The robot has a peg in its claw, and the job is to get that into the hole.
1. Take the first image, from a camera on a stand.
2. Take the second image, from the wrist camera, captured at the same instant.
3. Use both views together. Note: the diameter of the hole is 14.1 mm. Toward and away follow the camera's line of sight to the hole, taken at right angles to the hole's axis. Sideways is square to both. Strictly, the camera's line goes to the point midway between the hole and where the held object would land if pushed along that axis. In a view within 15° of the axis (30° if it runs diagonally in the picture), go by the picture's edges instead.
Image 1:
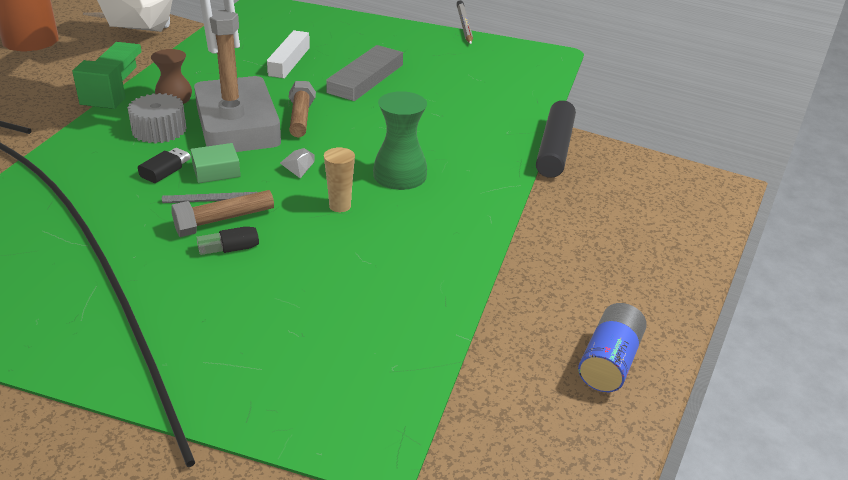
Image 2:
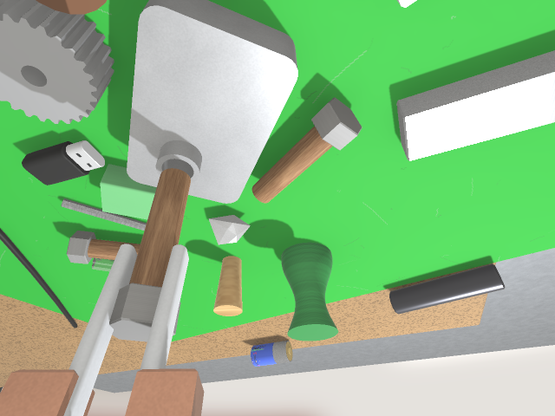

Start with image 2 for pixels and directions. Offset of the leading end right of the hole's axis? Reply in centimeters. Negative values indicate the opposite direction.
0.00
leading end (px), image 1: [230, 96]
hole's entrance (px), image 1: [230, 103]
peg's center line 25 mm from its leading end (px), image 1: [227, 67]
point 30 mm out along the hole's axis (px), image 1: [227, 68]
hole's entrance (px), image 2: [177, 170]
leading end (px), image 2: [175, 179]
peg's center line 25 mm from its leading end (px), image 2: [164, 224]
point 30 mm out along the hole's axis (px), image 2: [164, 223]
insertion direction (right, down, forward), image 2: [-0.02, -0.78, 0.63]
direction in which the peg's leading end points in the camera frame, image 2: [-0.02, -0.78, 0.63]
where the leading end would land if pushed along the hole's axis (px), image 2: [177, 170]
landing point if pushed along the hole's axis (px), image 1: [230, 103]
